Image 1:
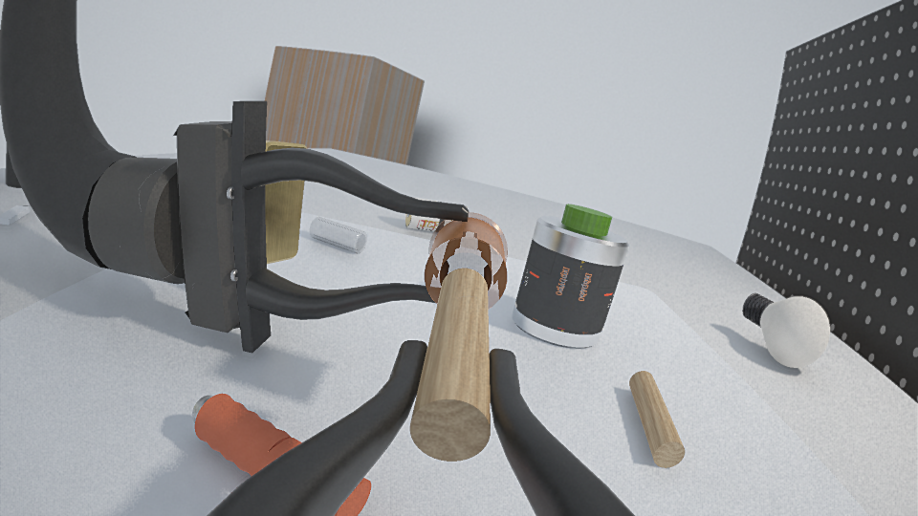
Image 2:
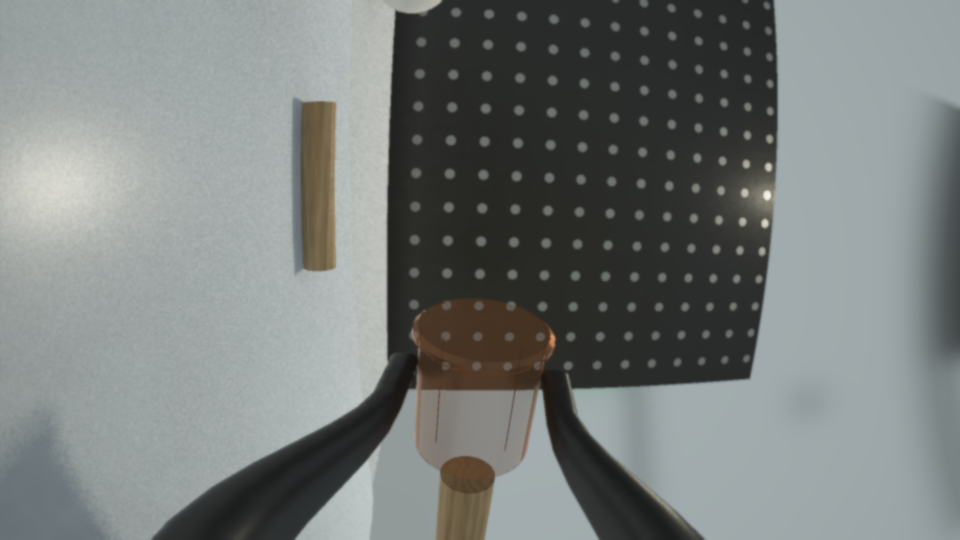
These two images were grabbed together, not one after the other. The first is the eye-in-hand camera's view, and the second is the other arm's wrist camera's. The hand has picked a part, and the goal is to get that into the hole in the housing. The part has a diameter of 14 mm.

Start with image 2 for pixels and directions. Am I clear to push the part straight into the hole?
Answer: Yes. It's lined up and straight, so slide it straight in.
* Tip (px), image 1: (464, 290)
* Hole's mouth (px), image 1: (465, 277)
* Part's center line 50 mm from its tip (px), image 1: (455, 378)
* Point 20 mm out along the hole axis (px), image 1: (463, 301)
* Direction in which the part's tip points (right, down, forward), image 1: [0.05, -0.30, 0.95]
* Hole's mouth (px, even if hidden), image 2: (471, 441)
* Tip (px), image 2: (467, 474)
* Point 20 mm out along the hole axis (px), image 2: (464, 496)
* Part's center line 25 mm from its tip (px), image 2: (460, 534)
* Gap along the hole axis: 11 mm
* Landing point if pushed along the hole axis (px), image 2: (471, 441)
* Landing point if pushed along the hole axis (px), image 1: (465, 277)

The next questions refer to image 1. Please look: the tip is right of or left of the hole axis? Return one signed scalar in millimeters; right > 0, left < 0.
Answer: 0

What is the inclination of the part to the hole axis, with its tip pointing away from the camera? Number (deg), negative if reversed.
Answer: 0
